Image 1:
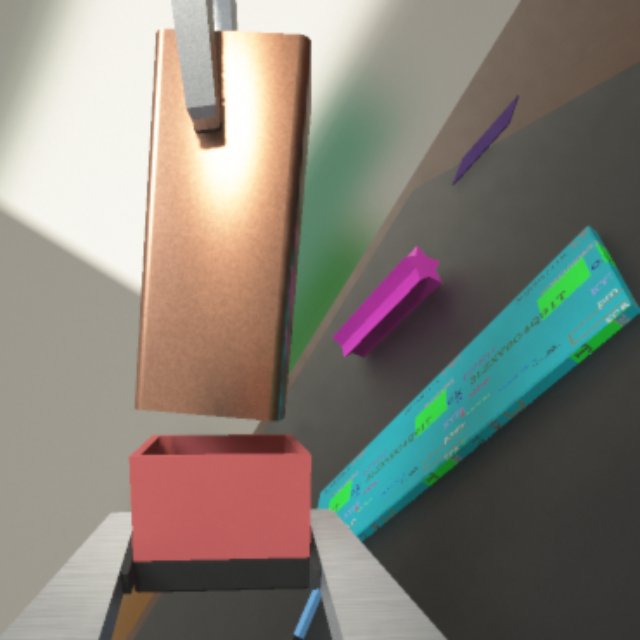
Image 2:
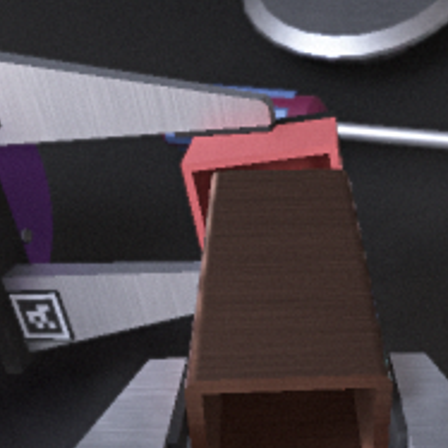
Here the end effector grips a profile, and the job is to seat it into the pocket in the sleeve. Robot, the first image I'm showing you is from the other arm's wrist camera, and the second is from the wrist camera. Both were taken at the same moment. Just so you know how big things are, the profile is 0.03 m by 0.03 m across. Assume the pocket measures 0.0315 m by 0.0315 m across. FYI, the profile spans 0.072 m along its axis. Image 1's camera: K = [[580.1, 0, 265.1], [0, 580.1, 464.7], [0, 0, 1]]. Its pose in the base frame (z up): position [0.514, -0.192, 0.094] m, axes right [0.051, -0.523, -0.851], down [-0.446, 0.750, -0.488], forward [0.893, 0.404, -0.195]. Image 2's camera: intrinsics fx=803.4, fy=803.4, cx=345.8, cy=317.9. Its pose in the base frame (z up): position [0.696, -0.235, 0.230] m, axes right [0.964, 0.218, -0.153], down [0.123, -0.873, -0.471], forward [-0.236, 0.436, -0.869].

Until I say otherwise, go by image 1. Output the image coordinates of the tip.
(216, 413)

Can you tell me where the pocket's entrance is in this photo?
(221, 443)

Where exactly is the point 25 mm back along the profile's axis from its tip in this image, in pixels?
(224, 301)

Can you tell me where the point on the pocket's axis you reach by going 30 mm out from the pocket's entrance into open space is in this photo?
(219, 305)

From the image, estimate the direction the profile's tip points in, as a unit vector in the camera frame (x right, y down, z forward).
[-0.08, 0.99, 0.11]

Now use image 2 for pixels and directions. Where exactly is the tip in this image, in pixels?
(282, 231)

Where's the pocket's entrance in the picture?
(272, 226)

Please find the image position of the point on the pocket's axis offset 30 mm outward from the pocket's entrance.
(263, 285)

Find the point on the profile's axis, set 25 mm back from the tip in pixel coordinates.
(284, 290)

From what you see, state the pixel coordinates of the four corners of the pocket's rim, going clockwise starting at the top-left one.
(191, 171), (329, 153), (347, 277), (220, 293)

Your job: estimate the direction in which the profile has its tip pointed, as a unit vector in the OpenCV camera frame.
[-0.08, -0.56, 0.82]

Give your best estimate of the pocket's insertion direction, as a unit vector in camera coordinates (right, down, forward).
[-0.02, -0.50, 0.87]

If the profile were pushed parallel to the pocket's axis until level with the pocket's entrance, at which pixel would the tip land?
(283, 220)

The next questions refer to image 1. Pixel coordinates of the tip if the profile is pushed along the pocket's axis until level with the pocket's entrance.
(216, 442)

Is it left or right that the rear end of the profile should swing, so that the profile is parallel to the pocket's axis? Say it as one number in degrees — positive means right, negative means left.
-5.1

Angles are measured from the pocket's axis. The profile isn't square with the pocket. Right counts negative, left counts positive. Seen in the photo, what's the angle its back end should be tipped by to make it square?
5.1°

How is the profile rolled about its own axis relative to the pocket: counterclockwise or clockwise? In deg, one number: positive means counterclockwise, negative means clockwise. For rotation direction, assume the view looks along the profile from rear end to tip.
-8.3

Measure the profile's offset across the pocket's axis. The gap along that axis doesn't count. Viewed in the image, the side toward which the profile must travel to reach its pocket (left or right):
Right

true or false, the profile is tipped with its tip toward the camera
true

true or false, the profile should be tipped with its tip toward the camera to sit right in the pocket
false

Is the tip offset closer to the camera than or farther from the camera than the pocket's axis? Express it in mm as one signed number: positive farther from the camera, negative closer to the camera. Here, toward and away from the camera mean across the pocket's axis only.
2.9

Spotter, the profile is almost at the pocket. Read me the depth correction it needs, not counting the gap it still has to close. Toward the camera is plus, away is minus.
+2.9 mm

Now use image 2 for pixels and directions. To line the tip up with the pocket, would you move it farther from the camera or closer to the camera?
Farther

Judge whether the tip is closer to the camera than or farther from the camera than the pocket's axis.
Closer
